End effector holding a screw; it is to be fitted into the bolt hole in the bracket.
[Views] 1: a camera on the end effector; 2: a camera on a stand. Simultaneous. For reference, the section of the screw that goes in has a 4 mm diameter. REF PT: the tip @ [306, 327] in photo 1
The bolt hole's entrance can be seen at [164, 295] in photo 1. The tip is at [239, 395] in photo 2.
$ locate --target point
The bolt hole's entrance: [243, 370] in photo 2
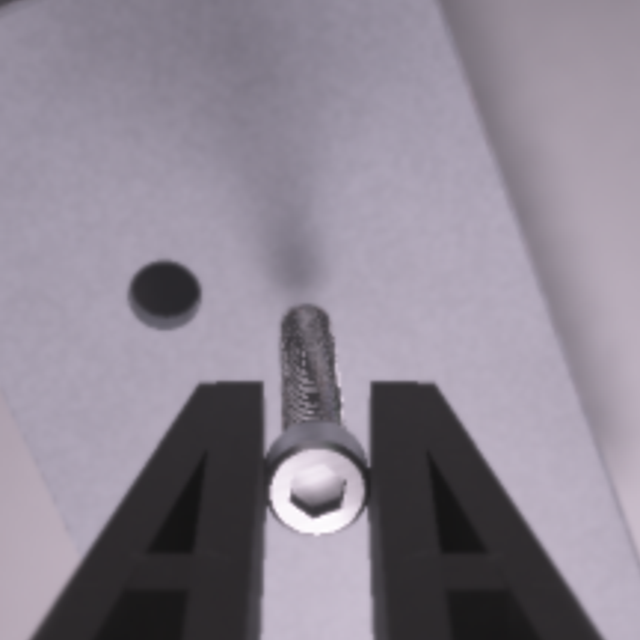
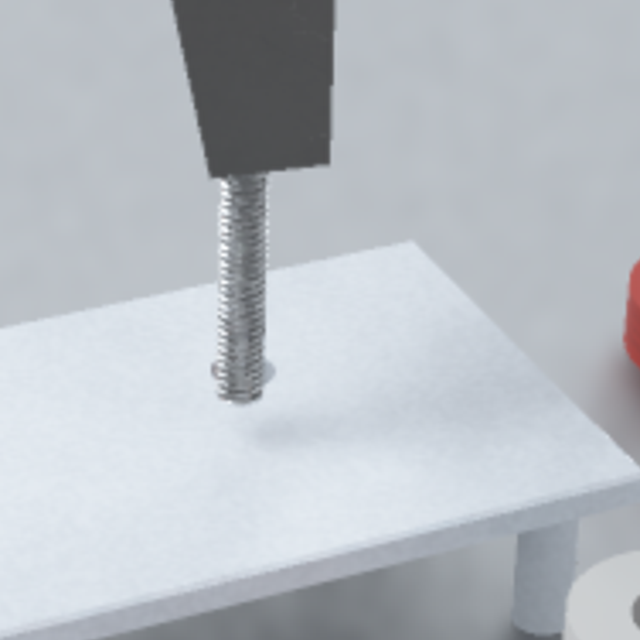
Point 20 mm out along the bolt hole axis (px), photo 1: [153, 402]
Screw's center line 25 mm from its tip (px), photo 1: [316, 481]
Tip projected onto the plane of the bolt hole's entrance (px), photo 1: [303, 307]
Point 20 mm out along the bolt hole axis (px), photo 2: [249, 160]
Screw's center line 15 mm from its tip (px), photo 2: [243, 231]
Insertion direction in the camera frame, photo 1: [-0.05, -0.31, 0.95]
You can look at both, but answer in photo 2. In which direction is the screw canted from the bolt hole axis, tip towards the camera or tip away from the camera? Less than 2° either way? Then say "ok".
ok
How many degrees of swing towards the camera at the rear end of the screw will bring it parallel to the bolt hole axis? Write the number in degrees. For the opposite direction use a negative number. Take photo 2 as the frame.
0.8
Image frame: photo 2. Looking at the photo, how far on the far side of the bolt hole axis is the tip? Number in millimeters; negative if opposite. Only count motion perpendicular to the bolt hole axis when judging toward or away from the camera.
-10
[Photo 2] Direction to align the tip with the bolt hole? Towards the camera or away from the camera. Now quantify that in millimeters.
Away, 10 mm
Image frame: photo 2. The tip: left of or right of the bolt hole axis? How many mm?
0 mm
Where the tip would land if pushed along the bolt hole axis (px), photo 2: [238, 438]
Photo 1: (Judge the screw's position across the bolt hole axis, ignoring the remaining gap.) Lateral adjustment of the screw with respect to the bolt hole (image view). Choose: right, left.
Left
